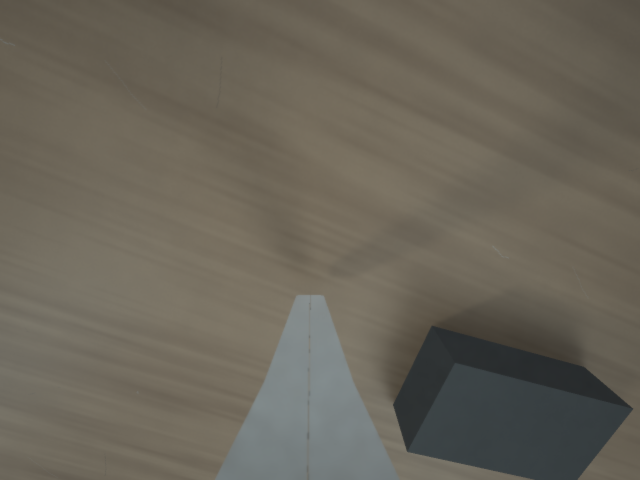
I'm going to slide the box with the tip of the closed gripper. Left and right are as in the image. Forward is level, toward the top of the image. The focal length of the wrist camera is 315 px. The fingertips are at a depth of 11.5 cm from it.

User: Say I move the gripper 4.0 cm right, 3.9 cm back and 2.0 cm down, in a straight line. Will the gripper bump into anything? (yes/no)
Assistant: yes

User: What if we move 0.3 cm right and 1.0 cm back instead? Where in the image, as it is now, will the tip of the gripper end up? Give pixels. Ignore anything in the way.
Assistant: [317, 322]

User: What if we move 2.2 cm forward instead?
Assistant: [309, 242]

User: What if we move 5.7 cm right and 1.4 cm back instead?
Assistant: [457, 330]

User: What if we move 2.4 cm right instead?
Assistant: [375, 299]

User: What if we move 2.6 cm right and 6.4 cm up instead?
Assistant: [452, 478]
